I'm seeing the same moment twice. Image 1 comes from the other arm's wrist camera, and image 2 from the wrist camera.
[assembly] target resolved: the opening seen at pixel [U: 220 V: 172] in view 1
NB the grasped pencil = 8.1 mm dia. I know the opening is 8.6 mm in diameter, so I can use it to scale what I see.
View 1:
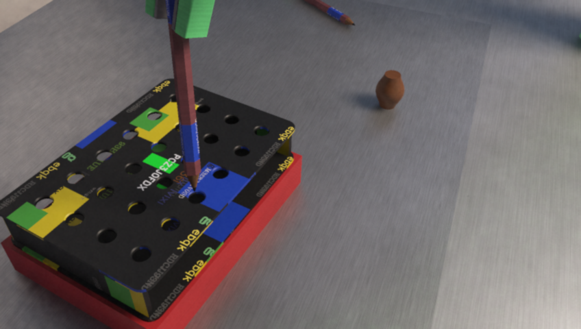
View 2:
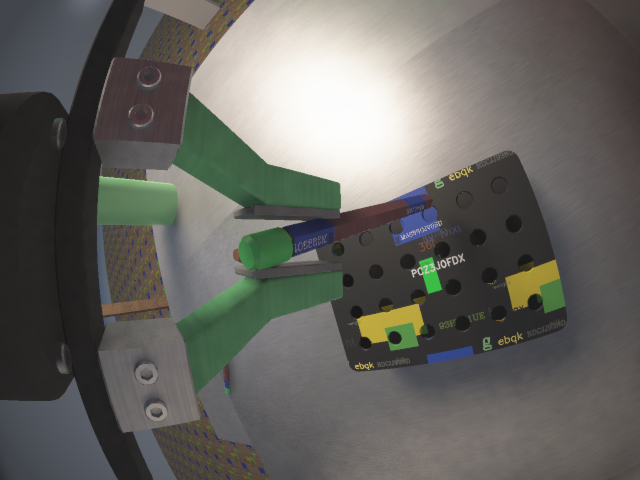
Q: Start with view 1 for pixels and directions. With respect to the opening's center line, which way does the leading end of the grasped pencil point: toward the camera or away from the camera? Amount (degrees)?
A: 15° toward
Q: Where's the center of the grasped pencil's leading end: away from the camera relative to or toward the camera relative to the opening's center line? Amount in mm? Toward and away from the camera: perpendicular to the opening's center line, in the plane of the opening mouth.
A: 23 mm toward
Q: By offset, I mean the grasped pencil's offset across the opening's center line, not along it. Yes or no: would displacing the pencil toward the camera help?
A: No
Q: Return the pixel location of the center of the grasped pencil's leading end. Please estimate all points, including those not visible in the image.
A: x=194, y=191
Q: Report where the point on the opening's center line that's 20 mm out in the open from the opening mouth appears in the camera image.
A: x=217, y=144
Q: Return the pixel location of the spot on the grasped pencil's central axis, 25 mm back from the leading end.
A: x=189, y=144
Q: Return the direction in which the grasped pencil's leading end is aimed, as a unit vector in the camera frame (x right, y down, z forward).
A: [0.00, 0.89, 0.46]
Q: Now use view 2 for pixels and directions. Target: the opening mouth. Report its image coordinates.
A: x=396, y=227
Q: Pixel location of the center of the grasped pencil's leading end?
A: x=432, y=200
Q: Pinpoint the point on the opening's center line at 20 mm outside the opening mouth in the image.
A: x=383, y=225
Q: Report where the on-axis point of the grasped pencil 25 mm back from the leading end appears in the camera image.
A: x=412, y=205
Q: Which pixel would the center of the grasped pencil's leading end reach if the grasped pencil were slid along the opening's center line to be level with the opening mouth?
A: x=436, y=202
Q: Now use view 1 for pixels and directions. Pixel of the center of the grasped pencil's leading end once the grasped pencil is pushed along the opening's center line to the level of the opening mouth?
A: x=196, y=207
